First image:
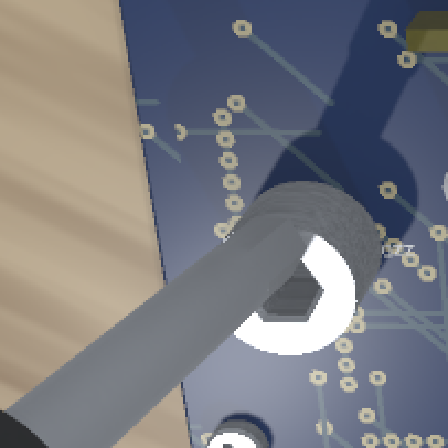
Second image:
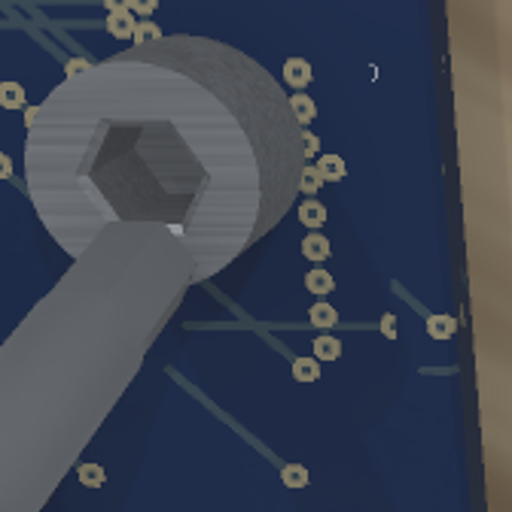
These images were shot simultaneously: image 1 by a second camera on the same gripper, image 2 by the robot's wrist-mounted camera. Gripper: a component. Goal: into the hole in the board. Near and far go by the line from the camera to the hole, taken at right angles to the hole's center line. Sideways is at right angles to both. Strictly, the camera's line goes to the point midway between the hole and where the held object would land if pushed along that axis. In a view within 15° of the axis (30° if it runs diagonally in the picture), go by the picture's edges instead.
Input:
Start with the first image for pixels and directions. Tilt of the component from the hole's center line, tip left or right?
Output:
right
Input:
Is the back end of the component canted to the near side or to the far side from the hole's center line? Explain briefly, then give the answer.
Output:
Tip at (274, 245)
30 mm back along its center line: (123, 374)
If it were straight, that would be at (133, 442)
The difference has a component of 49.4 px to the near side
At about 11.32 px/mm, that's 49.4 / 11.32 = 4.4 mm
Its back end leans asin(4.4 / 30) = 8° that way, so its tip points to the far side
Answer: near side
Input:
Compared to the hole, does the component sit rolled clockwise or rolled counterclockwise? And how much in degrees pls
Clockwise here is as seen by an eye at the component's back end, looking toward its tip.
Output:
1° clockwise
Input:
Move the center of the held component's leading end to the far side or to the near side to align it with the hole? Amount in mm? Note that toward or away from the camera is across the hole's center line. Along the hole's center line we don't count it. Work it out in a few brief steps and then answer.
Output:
The first image: tip at (274, 245), hole at (281, 289)
The second image: tip at (146, 260), hole at (142, 177)
Let g be the gap along the axis, d the offset away from the first image's camera, and s the offset to the right in the first image
s ≈ -2.8 mm
In the first image it looks -3.0 mm out along the axis: 0.58 g + 0.81 d + 0.01 s = -3.0
In the second image it looks 2.7 mm out along the axis: 0.43 g - 0.83 d + 0.35 s = 2.7
Solving: g = 0.6 mm, d = -4.1 mm
Answer: 4.1 mm to the far side
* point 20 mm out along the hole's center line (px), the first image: (197, 415)
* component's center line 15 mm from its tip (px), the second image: (52, 384)
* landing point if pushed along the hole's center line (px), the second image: (150, 257)
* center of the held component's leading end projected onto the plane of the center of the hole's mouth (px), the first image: (276, 242)
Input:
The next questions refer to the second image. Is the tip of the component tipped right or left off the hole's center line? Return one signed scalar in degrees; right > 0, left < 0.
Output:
0
